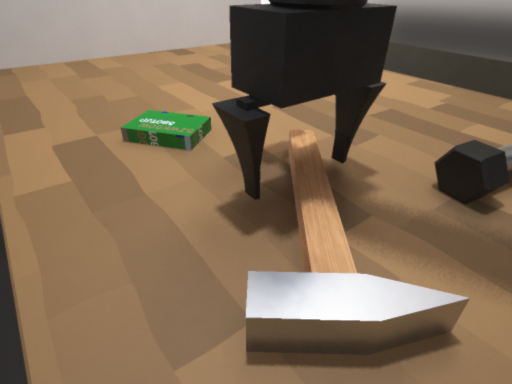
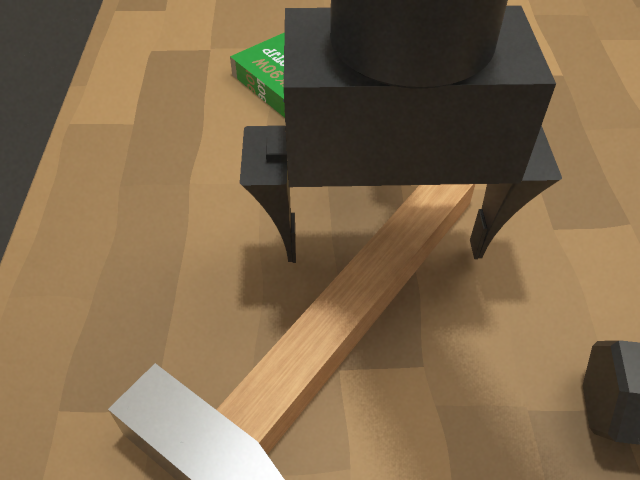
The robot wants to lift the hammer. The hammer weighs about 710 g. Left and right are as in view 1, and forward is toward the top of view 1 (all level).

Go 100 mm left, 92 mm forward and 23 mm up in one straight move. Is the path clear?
No.
